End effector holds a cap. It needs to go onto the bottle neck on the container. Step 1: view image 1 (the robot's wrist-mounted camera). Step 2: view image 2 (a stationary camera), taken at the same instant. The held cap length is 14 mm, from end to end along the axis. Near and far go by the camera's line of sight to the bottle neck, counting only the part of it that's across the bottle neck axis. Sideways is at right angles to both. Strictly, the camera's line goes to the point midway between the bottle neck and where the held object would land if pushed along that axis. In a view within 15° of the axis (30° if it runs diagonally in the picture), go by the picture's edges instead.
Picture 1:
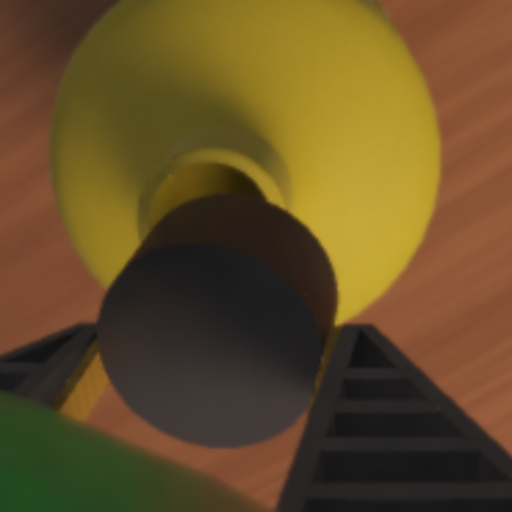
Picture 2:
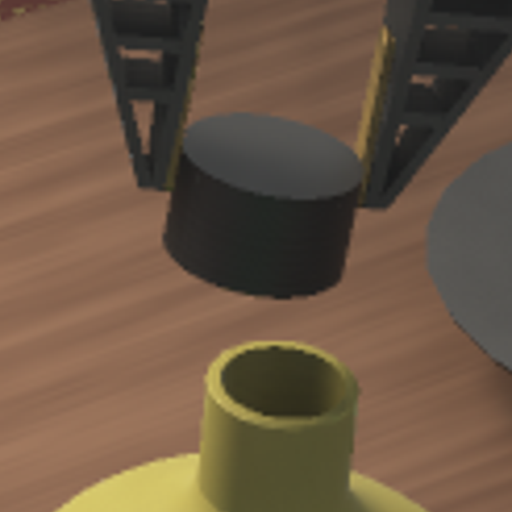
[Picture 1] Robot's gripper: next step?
Tilt the cap's back end 3° right and 8° to the near side, pivoting on its leading end. Move the cap 6 mm left and 1 mm to the near side. Then guide it straight on.

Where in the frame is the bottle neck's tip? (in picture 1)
(210, 223)

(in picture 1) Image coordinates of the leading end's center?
(235, 290)

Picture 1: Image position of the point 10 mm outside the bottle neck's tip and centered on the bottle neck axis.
(199, 245)

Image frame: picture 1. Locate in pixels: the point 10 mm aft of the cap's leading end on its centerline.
(216, 331)

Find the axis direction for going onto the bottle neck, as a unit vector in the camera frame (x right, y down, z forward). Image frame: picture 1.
[-0.09, -0.24, 0.97]

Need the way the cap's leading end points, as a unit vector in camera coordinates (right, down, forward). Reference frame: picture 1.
[0.01, -0.33, 0.94]

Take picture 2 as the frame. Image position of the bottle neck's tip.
(283, 382)

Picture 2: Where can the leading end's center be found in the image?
(252, 254)

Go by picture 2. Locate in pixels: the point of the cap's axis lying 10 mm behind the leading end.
(266, 185)

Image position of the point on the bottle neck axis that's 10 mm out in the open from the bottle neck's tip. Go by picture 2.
(289, 317)

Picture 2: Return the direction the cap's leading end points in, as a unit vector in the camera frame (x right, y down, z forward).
[-0.14, 0.92, 0.36]

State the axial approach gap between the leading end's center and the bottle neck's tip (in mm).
17 mm

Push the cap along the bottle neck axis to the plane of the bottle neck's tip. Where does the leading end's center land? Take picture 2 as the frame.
(241, 368)

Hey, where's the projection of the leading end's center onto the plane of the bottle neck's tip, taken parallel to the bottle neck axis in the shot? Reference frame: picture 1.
(249, 245)
